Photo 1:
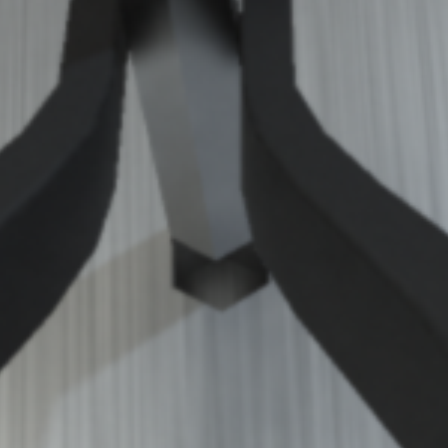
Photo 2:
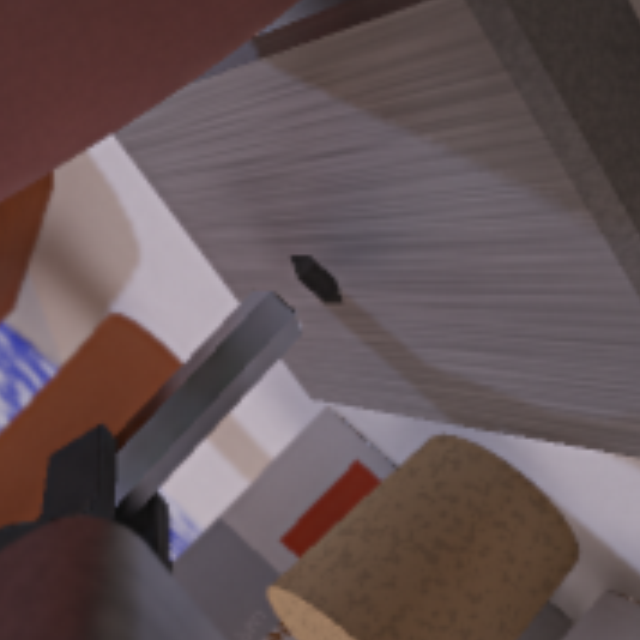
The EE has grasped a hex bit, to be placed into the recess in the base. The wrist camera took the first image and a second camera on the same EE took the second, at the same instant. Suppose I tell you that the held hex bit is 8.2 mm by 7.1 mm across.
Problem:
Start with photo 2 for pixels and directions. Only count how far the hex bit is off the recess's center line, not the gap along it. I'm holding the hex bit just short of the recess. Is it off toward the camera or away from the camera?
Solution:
It's off away from the camera.
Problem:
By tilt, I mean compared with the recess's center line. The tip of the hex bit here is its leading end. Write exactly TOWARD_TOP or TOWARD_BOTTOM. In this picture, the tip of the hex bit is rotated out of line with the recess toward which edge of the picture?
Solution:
TOWARD_TOP
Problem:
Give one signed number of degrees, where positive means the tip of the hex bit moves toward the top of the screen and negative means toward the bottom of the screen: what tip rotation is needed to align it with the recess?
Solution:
-2.3
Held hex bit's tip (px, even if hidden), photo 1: [216, 213]
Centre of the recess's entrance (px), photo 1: [220, 259]
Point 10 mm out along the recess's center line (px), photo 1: [216, 208]
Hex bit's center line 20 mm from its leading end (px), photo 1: [196, 97]
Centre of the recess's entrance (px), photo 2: [316, 279]
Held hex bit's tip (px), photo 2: [280, 309]
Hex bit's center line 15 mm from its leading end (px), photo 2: [199, 395]
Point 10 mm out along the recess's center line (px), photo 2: [261, 333]
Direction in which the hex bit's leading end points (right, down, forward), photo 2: [0.67, -0.72, 0.17]
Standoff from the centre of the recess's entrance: 5.5 mm
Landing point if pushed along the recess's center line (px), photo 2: [310, 279]
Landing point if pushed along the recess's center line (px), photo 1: [218, 242]
